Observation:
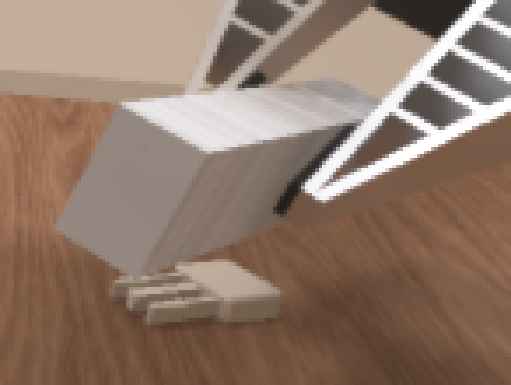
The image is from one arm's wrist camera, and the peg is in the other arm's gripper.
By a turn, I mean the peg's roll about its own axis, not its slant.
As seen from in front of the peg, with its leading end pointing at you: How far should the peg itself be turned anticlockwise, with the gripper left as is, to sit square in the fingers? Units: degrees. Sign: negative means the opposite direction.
-4
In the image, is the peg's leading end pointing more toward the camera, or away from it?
toward
